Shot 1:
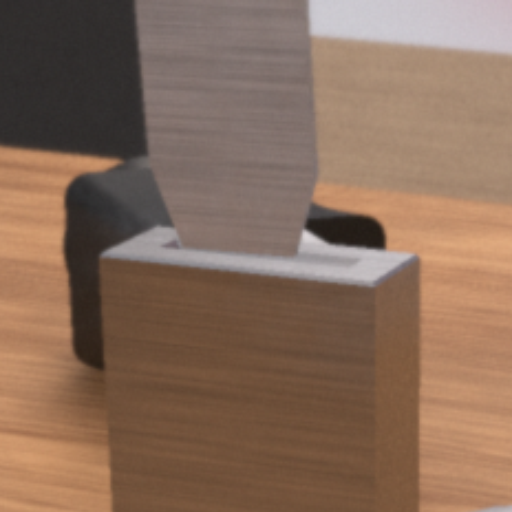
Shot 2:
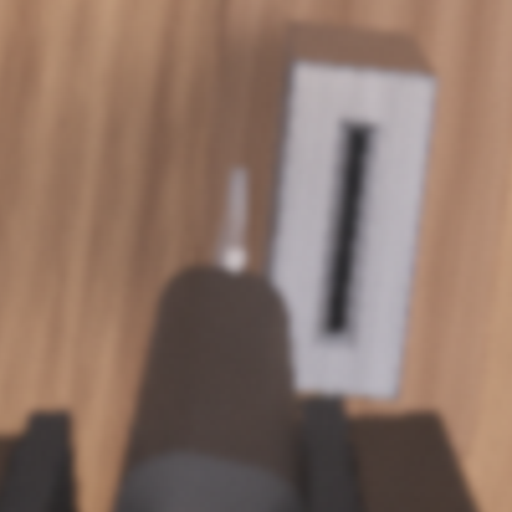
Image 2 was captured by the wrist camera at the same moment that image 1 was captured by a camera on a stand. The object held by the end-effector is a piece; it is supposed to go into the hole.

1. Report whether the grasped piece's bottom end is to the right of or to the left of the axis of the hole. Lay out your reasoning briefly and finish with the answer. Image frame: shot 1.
Tip at (239, 251), hole at (261, 253)
Gap along the axis ≈ 3.0 mm
Pushed straight in, it lands at (239, 281)
Its miss has a component of 21.8 px left
Scale that way ≈ 10.12 px/mm
Offset = 21.8 / 10.12 = 2.2 mm
Final answer: left
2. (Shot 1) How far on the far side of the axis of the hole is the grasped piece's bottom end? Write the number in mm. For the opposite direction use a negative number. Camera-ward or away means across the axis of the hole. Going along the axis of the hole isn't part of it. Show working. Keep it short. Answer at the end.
Tip at (239, 251), hole at (261, 253)
Gap along the axis ≈ 3.0 mm
Pushed straight in, it lands at (239, 281)
Its miss has a component of 28.9 px to the near side
Scale that way ≈ 2.52 px/mm
Offset = 28.9 / 2.52 = 11.5 mm
Final answer: -11.5
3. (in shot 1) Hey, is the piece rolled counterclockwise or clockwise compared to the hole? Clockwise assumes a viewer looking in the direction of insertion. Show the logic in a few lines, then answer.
Across its tip, its midline runs from (184, 247) to (295, 256)
Matched to the hole, that would run from (181, 248) to (297, 255)
So it's rolled about 6° clockwise
Final answer: clockwise
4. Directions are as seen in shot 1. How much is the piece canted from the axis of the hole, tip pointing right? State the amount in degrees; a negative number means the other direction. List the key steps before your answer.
Tip at (239, 251)
20 mm back along its center line: (223, 40)
If it were straight, that would be at (233, 41)
The difference has a component of 10.1 px left
At about 10.81 px/mm, that's 10.1 / 10.81 = 0.9 mm
Its back end leans asin(0.9 / 20) = 3° that way, so its tip points right
Final answer: 3
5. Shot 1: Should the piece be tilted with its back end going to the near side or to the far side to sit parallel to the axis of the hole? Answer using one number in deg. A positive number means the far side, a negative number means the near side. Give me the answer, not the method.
-1
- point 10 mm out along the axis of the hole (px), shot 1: (258, 154)
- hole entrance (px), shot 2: (347, 235)
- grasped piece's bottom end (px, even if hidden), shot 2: (219, 258)
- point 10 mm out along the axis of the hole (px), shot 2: (351, 256)
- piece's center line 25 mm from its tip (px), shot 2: (216, 300)
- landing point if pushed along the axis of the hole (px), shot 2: (220, 252)
